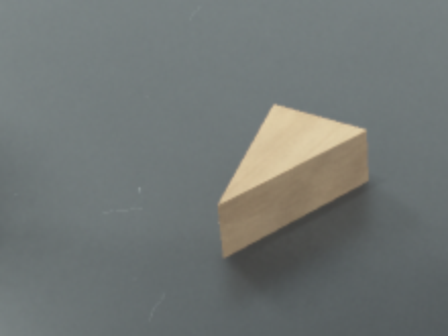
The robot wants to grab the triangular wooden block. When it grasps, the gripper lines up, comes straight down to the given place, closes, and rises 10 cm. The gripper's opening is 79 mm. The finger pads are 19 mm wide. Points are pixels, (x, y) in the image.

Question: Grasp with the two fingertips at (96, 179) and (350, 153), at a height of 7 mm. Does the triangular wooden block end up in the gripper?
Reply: No.
